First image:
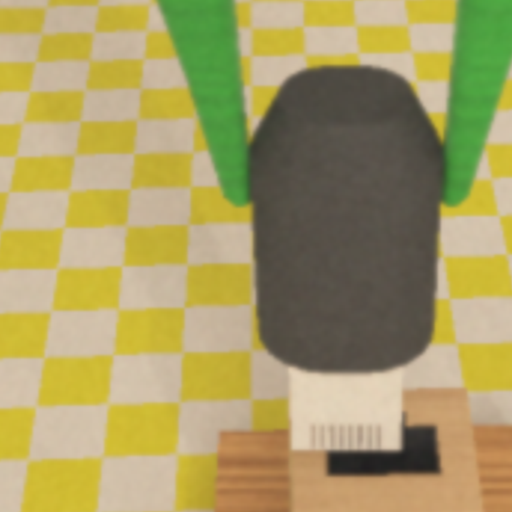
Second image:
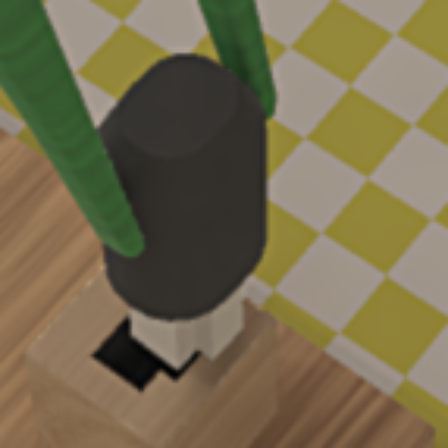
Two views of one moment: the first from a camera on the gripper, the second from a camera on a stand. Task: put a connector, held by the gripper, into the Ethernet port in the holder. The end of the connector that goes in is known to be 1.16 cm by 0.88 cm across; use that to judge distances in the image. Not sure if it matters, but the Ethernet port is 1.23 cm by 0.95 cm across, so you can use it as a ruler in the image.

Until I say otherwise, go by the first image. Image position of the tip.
[346, 428]

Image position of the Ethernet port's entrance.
[382, 450]

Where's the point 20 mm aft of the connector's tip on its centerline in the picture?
[346, 291]

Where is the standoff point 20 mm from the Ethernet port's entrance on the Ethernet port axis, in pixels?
[385, 314]

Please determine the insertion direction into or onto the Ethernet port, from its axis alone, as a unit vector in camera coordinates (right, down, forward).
[0.00, 0.78, 0.63]

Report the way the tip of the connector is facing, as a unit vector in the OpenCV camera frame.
[0.00, 0.78, 0.63]

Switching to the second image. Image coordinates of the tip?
[189, 316]

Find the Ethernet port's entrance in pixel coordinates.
[151, 334]

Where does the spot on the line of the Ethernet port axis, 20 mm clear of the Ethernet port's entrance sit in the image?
[144, 245]

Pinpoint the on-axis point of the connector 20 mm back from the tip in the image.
[184, 226]

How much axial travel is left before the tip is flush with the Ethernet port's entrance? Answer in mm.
1.1 mm

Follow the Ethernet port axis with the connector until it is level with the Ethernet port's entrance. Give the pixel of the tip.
[189, 321]

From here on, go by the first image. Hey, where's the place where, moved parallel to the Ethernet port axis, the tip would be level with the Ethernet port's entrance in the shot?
[346, 435]

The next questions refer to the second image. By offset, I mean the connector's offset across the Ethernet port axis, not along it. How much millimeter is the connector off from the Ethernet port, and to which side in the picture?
4.4 mm to the right

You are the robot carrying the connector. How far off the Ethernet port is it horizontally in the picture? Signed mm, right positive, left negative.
+4.4 mm

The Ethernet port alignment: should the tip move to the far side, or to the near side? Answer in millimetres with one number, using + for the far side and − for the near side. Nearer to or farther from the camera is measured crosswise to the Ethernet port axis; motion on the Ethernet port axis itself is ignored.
-1.3

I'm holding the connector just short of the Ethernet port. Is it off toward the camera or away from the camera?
It's off away from the camera.

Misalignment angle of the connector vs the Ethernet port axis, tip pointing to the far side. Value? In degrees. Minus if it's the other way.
0

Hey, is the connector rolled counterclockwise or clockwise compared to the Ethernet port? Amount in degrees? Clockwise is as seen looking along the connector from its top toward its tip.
2° clockwise
